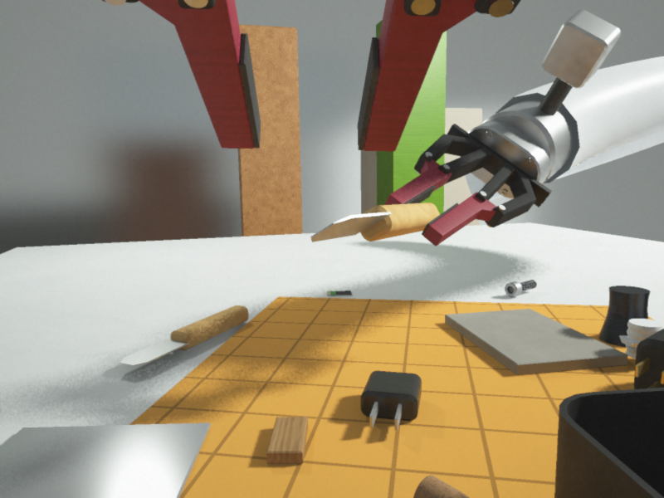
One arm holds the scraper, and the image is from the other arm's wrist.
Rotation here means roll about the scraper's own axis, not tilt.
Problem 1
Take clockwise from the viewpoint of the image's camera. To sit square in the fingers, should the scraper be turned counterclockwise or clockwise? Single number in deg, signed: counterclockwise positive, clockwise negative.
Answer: 24
